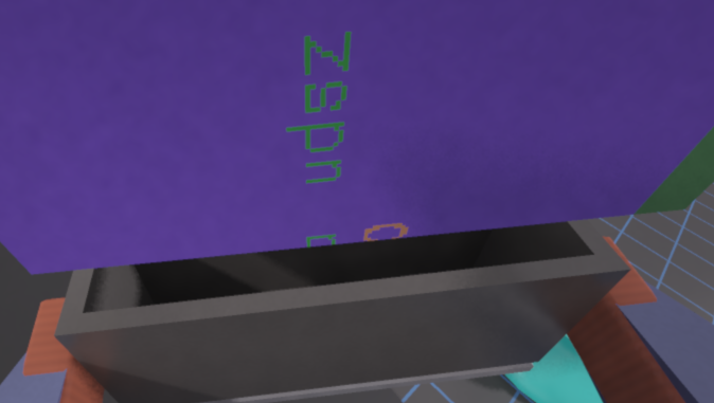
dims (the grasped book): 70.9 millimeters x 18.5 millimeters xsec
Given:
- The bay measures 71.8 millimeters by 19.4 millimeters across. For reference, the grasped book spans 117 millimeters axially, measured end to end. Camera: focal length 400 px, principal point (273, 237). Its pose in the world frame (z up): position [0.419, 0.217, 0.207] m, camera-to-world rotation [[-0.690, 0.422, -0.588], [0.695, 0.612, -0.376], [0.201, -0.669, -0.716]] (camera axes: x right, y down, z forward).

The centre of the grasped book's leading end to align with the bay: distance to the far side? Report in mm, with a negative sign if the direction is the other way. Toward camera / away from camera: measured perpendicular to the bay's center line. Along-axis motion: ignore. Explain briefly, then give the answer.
Tip at (339, 186), bay at (329, 232)
Gap along the axis ≈ 12.9 mm
Pushed straight in, it lands at (334, 253)
Its miss has a component of 20.1 px to the near side
Scale that way ≈ 4.96 px/mm
Offset = 20.1 / 4.96 = 4.1 mm
=> +4.1

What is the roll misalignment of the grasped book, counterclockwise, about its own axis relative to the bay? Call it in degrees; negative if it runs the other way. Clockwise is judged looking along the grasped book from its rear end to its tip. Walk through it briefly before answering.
Across its tip, its midline runs from (56, 215) to (627, 157)
Matched to the bay, that would run from (54, 221) to (621, 151)
So it's rolled about 2° clockwise
=> -2

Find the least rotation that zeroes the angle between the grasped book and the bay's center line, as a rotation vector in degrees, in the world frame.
[1, -2, -1]

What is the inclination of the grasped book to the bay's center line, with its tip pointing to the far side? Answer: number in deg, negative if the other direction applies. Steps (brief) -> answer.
Tip at (339, 186)
10 mm back along its center line: (345, 116)
If it were straight, that would be at (346, 114)
The difference has a component of 2.1 px to the near side
At about 5.16 px/mm, that's 2.1 / 5.16 = 0.4 mm
Its rear end leans asin(0.4 / 10) = 2° that way, so its tip points to the far side
=> +2

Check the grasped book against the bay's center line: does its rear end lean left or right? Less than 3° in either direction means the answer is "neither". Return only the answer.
neither

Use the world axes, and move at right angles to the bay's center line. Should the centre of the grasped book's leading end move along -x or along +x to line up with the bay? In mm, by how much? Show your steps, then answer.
Move right ≈ -1.0 mm, along [-0.56, 0.79, 0.25]
Move to the far side ≈ 4.1 mm, along [-0.80, -0.59, 0.06]
x: -1.0 × -0.56 + 4.1 × -0.8 = -2.7 mm
=> -x, 2.7 mm

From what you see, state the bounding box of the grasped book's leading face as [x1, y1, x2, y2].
[33, 114, 682, 276]

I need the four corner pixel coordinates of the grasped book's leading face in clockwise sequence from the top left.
(75, 166), (584, 114), (682, 212), (33, 276)

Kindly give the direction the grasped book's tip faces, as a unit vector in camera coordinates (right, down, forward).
[0.07, 0.64, 0.77]
